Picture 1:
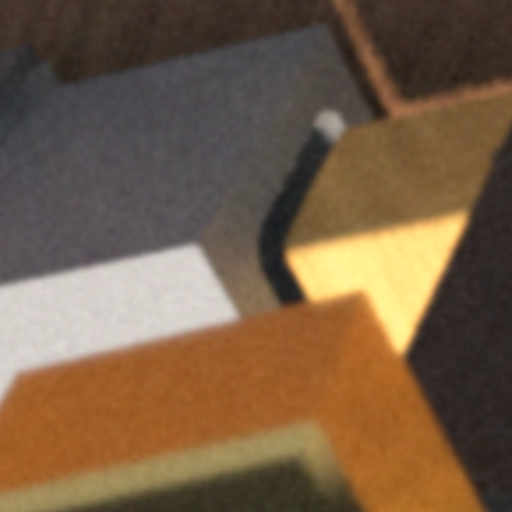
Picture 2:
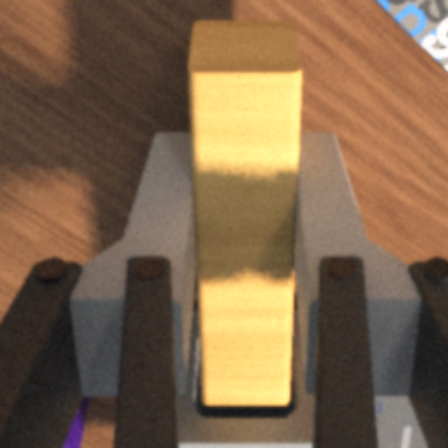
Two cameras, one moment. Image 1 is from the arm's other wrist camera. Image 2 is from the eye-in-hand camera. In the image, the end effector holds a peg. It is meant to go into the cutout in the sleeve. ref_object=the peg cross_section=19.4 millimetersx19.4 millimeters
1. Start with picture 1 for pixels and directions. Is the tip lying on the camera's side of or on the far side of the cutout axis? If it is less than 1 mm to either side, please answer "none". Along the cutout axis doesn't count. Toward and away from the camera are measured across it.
none
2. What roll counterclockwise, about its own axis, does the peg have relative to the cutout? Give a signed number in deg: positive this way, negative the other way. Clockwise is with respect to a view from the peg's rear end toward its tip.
0
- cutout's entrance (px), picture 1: (338, 255)
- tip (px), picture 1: (354, 253)
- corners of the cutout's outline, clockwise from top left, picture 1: (330, 106), (409, 261), (348, 416), (254, 249)
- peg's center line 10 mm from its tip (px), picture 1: (443, 235)
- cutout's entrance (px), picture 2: (245, 371)
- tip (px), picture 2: (245, 367)
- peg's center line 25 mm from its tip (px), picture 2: (245, 287)
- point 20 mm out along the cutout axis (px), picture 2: (245, 309)
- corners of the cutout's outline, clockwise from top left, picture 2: (200, 332), (290, 332), (296, 415), (195, 415)
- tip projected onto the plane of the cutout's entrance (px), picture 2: (245, 372)
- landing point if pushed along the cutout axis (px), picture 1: (338, 257)
